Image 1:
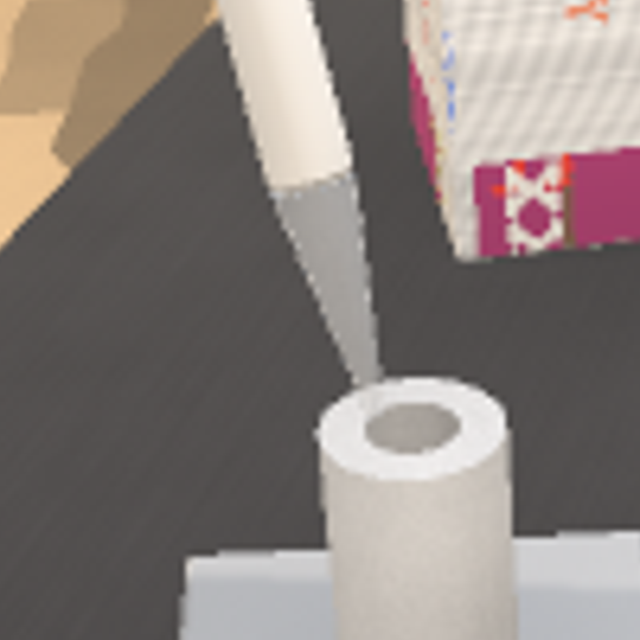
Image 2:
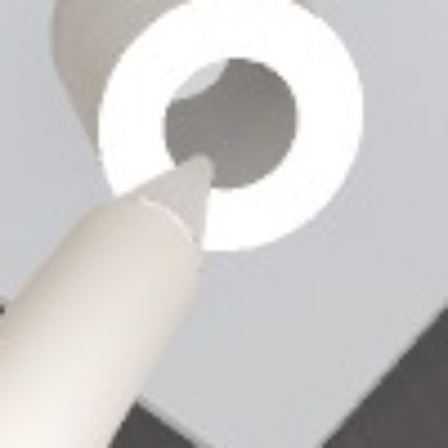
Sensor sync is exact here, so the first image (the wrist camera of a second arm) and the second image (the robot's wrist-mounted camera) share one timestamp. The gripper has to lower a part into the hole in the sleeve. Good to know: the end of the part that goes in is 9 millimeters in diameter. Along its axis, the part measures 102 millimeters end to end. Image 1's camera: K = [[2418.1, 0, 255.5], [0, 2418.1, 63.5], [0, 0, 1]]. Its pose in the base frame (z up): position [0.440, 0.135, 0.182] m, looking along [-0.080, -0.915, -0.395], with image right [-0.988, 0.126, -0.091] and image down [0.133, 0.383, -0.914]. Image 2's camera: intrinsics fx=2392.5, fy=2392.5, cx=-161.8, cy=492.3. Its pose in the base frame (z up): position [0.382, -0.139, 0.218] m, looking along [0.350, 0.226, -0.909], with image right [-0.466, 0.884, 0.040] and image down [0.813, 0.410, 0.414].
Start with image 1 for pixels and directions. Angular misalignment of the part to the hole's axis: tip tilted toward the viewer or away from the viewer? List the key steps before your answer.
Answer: If it were straight, the part would be seen about 58° from end-on
It's seen about 76° from end-on
Its rear end leans 76 - 58 = 18° away from the viewer, so its tip points toward the viewer
Final answer: toward
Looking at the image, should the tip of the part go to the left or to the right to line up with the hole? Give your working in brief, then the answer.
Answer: Tip at [376, 415], hole at [411, 427]
Gap along the axis ≈ 1.6 mm
Pushed straight in, it lands at [377, 428]
Its miss has a component of 34.0 px to the left
Scale that way ≈ 9.43 px/mm
Offset = 34.0 / 9.43 = 3.6 mm
Final answer: right
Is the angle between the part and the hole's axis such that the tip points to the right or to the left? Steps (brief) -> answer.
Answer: Tip at [376, 415]
30 mm back along its center line: [302, 144]
If it were straight, that would be at [355, 160]
The difference has a component of 53.6 px to the left
At about 9.72 px/mm, that's 53.6 / 9.72 = 5.5 mm
Its rear end leans asin(5.5 / 30) = 11° that way, so its tip points to the right
Final answer: right
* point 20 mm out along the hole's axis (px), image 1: [399, 261]
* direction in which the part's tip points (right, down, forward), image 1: [0.27, 0.96, 0.09]
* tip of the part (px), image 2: [201, 166]
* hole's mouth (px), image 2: [230, 124]
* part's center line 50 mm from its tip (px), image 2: [45, 389]
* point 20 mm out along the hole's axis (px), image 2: [286, 205]
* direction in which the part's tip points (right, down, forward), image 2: [0.31, -0.37, 0.87]
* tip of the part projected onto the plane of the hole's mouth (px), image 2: [197, 160]
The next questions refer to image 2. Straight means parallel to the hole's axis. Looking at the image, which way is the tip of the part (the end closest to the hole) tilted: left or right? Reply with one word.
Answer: right
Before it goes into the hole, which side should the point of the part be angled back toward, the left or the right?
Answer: It should be angled back toward the left.
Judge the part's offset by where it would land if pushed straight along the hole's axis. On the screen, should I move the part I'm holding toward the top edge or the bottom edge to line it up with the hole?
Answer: top
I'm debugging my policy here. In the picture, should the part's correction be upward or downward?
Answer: Upward
